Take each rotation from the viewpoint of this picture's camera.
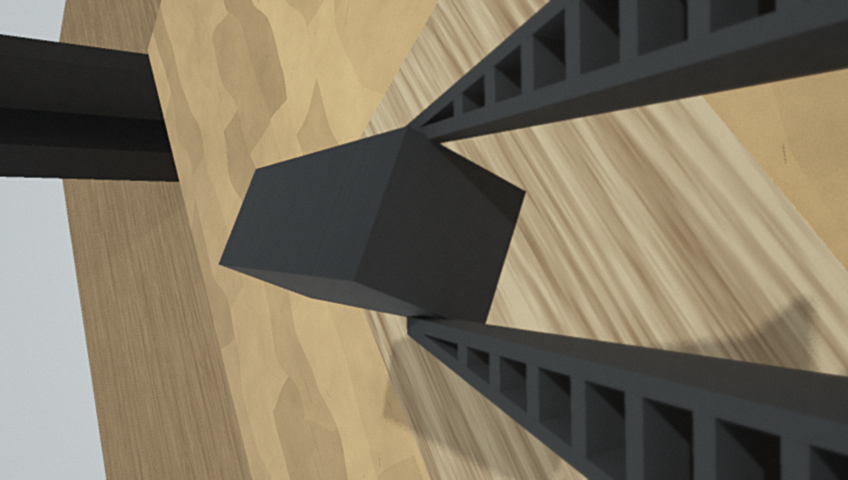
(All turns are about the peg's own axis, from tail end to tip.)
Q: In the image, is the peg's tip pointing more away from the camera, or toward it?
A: away
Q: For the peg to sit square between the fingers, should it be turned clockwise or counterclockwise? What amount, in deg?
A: 23 degrees counterclockwise
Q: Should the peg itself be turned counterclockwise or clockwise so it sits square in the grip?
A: counterclockwise
